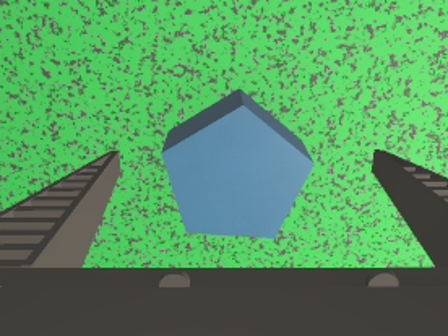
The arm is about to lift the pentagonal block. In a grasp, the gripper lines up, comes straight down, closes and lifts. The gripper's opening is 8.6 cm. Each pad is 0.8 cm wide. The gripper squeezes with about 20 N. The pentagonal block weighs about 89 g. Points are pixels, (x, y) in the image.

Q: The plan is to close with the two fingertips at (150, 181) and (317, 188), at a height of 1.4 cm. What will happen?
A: It's held firmly, and lifts cleanly.
